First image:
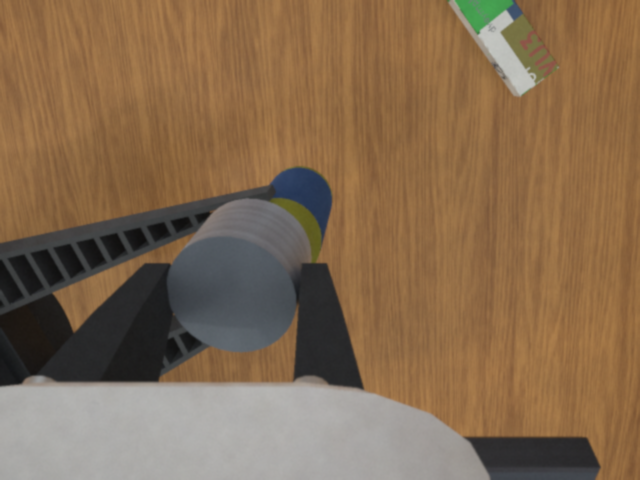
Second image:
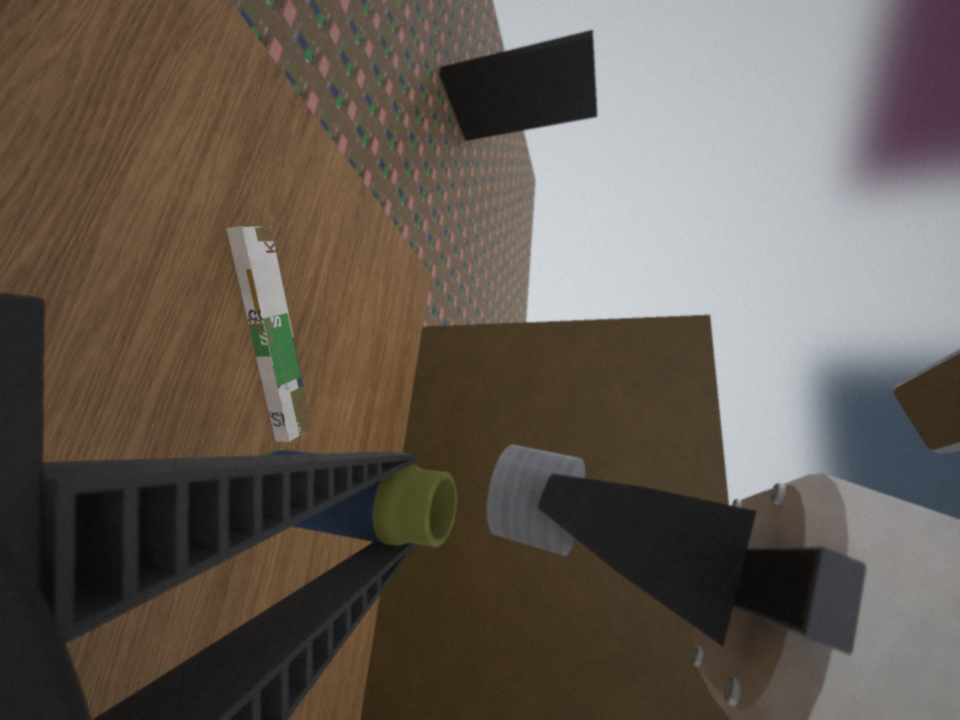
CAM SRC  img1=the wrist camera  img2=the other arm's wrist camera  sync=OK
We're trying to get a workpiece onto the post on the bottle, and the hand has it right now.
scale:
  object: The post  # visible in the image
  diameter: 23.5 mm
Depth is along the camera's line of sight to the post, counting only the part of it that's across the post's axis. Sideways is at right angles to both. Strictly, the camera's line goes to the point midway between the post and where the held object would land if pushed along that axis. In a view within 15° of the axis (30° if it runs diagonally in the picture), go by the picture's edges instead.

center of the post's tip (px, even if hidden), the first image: [270, 257]
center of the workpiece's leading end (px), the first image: [255, 251]
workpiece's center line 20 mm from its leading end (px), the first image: [233, 291]
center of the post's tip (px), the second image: [443, 508]
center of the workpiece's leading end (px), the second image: [505, 488]
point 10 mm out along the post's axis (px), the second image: [471, 512]
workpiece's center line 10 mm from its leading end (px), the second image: [534, 496]
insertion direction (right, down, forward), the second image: [-0.94, -0.01, 0.35]
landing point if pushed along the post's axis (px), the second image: [447, 481]
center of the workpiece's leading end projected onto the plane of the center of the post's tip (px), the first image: [269, 228]
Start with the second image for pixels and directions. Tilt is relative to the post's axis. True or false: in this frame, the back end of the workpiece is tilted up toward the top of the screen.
False
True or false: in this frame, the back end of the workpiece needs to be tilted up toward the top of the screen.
True
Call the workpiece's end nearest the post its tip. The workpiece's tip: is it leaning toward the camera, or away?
away
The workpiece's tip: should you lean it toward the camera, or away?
toward
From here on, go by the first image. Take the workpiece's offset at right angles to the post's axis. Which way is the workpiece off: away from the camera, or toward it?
toward
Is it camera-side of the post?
Yes.
